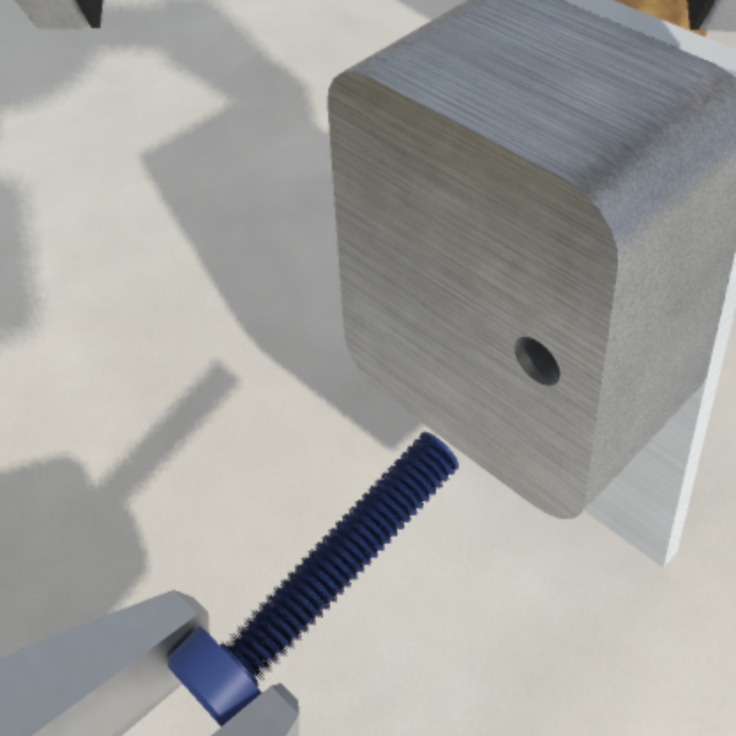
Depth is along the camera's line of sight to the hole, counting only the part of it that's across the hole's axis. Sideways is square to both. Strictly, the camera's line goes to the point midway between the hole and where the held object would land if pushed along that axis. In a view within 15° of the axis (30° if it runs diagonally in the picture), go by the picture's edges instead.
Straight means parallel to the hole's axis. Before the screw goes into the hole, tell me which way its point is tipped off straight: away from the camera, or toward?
Toward

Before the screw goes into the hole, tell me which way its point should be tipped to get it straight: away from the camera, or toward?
Away

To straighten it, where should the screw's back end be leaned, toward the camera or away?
It should be leaned toward the camera.

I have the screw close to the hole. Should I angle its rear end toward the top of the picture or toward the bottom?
Top
